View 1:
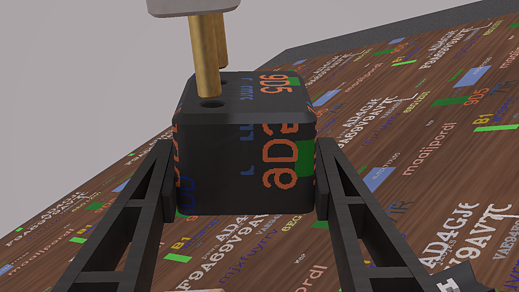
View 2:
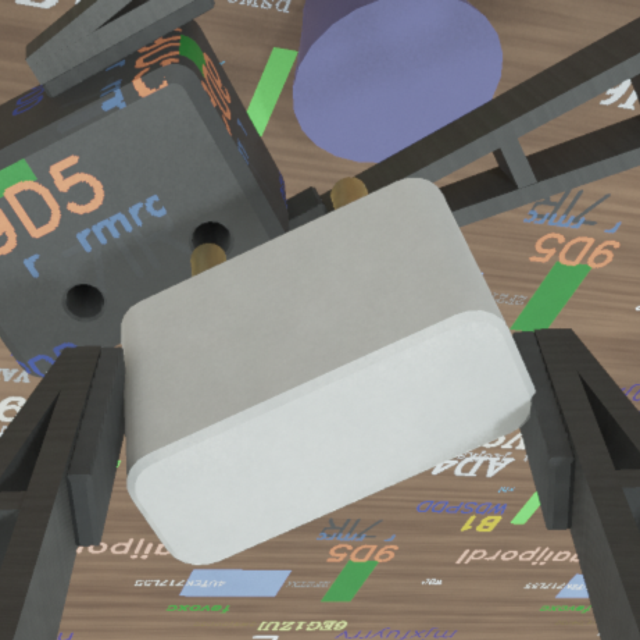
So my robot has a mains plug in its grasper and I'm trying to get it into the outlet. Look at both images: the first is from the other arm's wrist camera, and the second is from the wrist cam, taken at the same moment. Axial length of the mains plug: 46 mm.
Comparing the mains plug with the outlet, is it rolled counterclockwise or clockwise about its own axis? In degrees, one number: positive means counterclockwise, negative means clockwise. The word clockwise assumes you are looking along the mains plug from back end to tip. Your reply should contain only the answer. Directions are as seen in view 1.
-2
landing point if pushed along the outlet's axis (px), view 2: [275, 199]
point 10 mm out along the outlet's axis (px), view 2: [143, 307]
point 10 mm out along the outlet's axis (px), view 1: [213, 50]
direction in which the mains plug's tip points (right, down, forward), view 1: [0.09, 0.91, 0.40]
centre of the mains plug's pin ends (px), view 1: [214, 80]
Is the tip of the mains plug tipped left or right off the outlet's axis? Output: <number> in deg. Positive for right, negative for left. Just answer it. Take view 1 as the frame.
5
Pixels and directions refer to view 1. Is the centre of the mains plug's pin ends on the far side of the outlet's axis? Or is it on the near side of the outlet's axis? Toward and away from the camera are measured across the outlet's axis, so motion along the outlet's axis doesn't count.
near side
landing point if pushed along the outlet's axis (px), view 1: [216, 117]
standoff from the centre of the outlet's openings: 7.8 mm
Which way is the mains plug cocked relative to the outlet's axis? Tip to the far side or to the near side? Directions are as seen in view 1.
far side
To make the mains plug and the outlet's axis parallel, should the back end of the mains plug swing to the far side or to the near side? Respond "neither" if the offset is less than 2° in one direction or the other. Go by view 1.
far side
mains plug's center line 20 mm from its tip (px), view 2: [298, 307]
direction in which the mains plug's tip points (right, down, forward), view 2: [-0.13, -0.53, 0.84]
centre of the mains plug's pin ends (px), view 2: [277, 224]
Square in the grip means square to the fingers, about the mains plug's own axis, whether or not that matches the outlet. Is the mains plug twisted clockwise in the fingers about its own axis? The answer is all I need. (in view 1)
no
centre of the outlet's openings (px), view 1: [214, 92]
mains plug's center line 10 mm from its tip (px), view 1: [208, 30]
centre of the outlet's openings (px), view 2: [147, 271]
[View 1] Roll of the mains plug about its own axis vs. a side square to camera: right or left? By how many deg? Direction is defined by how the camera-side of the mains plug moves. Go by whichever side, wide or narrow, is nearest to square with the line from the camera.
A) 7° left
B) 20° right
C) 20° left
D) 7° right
A
